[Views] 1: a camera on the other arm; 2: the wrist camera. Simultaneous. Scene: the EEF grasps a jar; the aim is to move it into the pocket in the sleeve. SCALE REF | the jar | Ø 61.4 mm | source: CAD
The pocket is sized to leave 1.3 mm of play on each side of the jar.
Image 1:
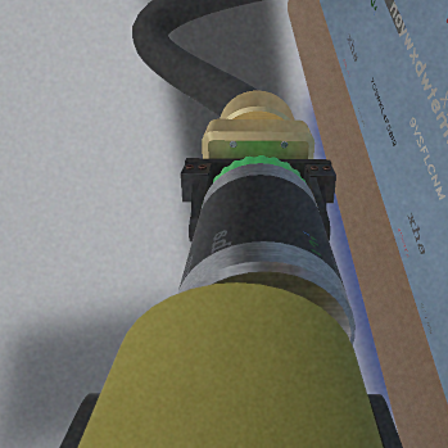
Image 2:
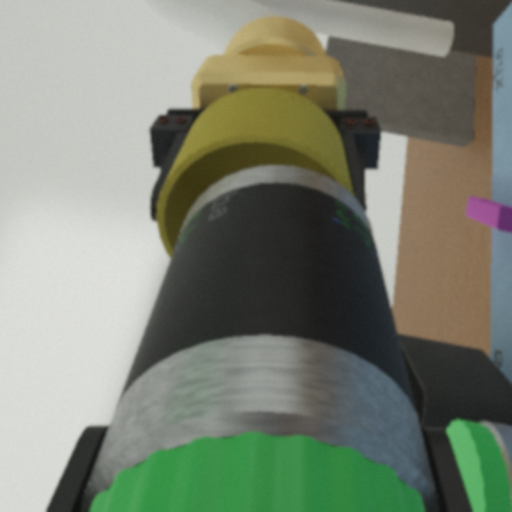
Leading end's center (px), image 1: (262,343)
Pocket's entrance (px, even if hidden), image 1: (237,377)
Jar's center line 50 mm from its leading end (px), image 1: (260,245)
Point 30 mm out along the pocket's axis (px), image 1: (242,297)
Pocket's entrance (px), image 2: (257,225)
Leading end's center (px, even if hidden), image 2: (278,245)
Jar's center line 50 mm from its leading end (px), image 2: (269,395)
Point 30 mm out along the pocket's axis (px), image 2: (250,289)
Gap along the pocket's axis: 11.6 mm
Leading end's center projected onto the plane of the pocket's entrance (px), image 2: (279,223)
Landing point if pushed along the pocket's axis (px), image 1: (263,378)
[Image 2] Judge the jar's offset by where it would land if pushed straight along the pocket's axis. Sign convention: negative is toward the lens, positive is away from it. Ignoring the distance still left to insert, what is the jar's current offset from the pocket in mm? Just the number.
-1.2
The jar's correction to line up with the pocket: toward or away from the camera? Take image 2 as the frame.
Away
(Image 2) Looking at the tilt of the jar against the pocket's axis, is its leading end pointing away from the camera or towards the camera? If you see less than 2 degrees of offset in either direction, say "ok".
ok
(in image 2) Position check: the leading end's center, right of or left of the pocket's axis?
Right
